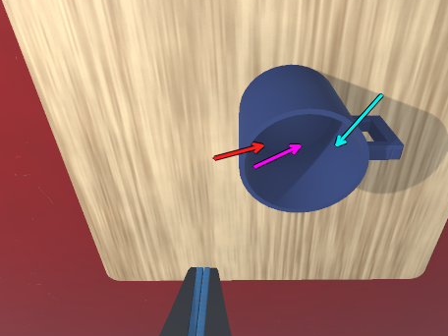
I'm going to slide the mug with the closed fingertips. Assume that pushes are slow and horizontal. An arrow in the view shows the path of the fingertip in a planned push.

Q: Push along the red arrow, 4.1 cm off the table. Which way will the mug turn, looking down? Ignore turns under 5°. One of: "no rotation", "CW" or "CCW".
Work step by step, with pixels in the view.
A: The push goes from (215, 158) to (262, 145).
In the view, it goes mostly right.
The center of mass is at (300, 130). Projected to the push's height, it's at (302, 137).
The push's line passes through the center of mass.
Pushing right, through the center of mass, slides it with almost no turn.
Answer: no rotation
